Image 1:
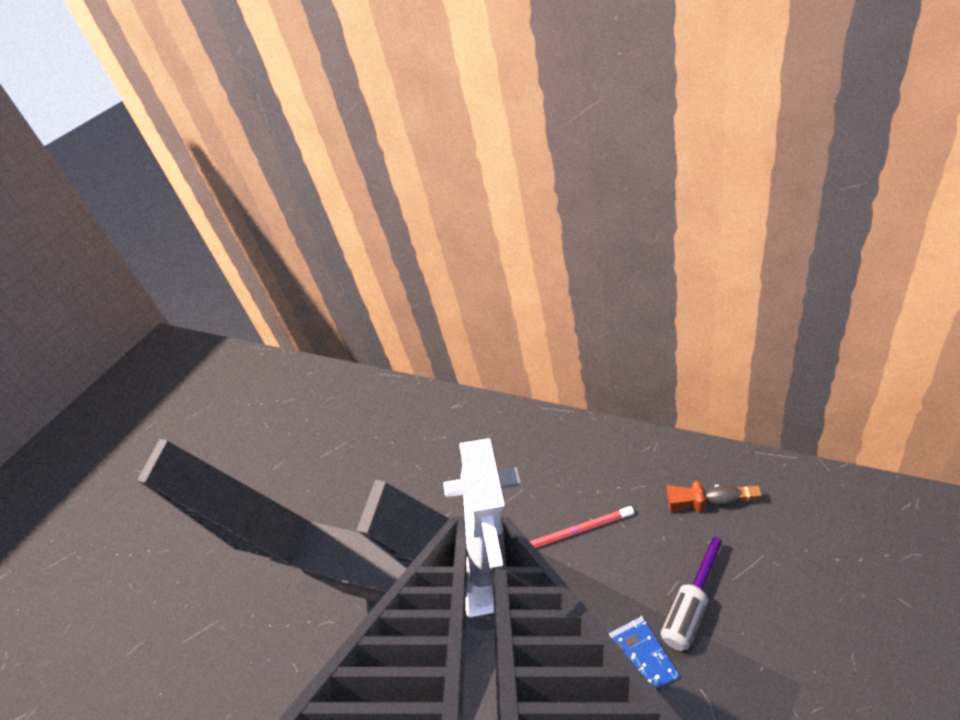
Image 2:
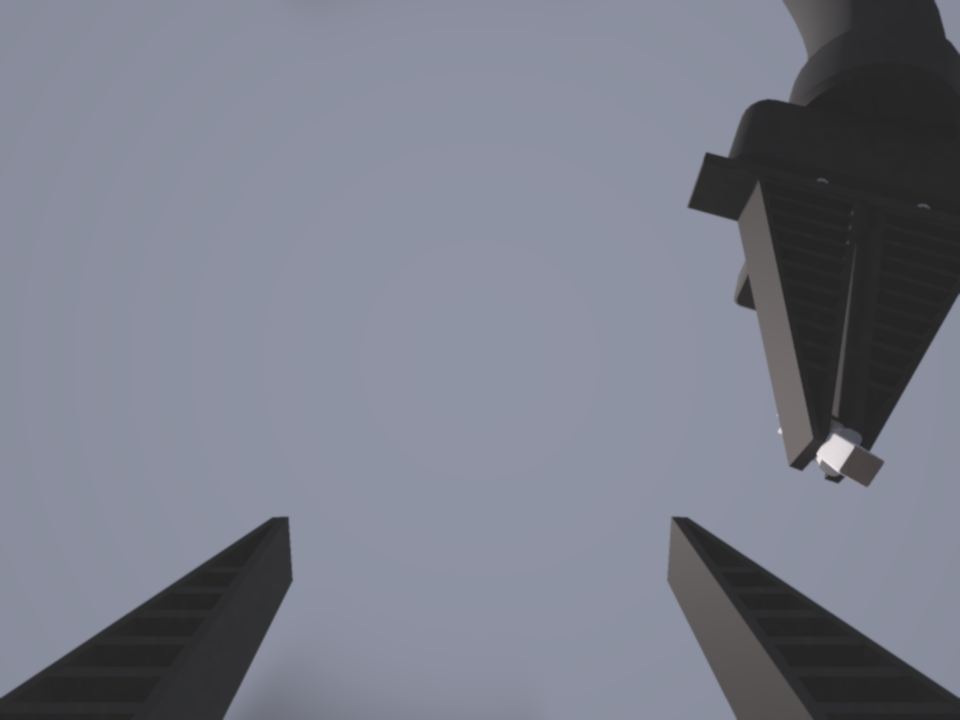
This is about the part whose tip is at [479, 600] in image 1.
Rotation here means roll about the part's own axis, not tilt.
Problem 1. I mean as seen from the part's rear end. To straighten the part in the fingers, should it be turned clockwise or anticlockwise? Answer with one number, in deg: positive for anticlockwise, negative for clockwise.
-10
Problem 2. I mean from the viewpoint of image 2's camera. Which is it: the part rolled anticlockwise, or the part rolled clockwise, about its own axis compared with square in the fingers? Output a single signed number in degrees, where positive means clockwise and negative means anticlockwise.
10
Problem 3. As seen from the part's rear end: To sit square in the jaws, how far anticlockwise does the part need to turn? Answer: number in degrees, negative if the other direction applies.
-10
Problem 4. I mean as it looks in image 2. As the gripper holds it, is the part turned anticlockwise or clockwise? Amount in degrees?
10 degrees clockwise
